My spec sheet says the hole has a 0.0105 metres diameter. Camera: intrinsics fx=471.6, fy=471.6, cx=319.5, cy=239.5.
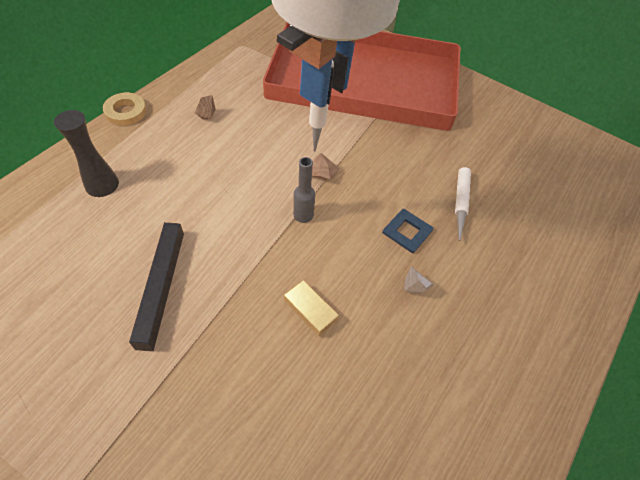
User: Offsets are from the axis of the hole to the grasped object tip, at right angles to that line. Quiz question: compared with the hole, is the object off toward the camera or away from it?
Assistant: Toward it
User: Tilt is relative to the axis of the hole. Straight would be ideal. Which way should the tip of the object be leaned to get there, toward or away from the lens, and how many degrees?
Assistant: Toward the lens, 6°
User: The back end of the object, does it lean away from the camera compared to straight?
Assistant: No
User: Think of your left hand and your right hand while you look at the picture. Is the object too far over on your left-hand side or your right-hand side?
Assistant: It's too far over on the right-hand side.
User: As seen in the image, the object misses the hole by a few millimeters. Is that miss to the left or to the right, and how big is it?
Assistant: To the right, 7.5 mm
